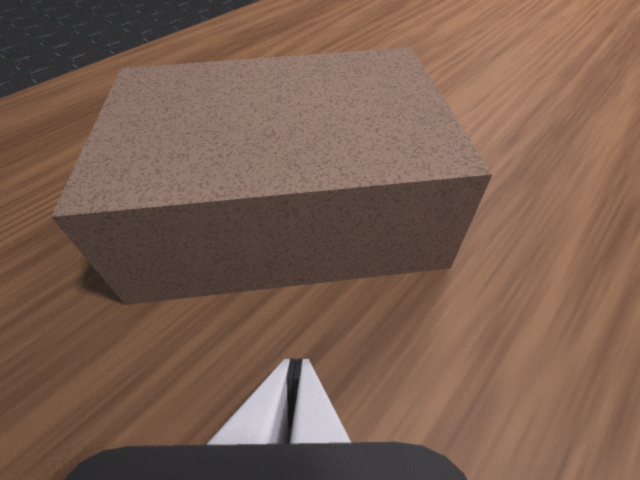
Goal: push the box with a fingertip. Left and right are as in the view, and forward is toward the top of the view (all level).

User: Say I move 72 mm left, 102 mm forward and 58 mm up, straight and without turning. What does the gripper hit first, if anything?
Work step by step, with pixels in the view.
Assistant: Path of the gripper's tip: [296, 381] to [125, 87]
Height above the table: 11 mm to 70 mm
After 52 mm, a finger hits the box at [220, 237].
Answer: The box

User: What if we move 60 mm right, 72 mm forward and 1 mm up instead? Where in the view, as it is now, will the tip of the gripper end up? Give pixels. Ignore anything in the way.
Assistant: [426, 228]
